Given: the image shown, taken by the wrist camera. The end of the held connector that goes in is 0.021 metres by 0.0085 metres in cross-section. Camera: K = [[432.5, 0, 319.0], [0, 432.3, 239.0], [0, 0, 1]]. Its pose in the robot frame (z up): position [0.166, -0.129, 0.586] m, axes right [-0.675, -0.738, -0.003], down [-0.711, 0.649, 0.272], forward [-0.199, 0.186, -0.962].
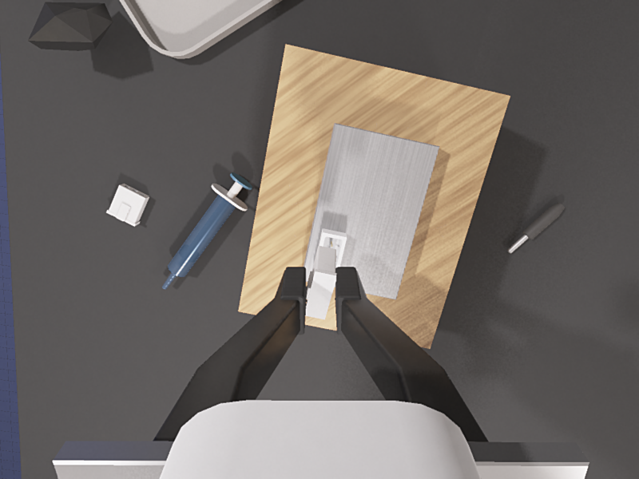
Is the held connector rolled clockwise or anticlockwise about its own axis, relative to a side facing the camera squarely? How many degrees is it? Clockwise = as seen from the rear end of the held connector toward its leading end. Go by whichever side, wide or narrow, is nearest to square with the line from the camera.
clockwise, 9 deg
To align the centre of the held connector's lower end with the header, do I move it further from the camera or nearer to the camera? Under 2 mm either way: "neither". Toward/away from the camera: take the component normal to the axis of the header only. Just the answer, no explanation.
further
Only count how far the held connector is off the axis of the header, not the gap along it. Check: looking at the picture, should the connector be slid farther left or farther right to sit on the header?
Farther right
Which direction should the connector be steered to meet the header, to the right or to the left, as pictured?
It should be steered to the right.
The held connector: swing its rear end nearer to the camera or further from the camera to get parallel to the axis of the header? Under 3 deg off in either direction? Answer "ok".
nearer
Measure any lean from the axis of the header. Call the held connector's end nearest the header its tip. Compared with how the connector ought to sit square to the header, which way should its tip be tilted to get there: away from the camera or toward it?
Away from the camera
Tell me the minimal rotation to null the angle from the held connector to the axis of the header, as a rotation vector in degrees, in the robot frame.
[10, 7, 0]
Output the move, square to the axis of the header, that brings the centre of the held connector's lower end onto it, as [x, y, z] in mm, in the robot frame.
[-4.7, -0.6, 0.0]
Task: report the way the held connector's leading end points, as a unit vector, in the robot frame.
[0.12, -0.17, -0.98]
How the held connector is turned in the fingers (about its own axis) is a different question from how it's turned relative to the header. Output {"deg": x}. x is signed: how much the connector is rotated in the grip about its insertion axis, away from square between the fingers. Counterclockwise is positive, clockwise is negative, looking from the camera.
{"deg": -12}
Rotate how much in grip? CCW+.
+12°
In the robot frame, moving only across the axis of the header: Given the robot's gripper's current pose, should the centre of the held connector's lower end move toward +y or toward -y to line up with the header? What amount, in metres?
-y, 0.001 m
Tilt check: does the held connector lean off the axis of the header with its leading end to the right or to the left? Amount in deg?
right, 3 deg
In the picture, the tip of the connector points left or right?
right
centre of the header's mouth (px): (329, 258)
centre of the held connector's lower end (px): (322, 266)
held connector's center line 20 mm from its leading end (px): (320, 291)
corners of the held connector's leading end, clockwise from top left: (318, 244), (336, 248), (326, 286), (308, 283)
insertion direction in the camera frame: [0.00, -0.27, 0.96]
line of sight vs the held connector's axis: 31 deg
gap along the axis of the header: 0.022 m
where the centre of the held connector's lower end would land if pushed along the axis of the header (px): (322, 252)
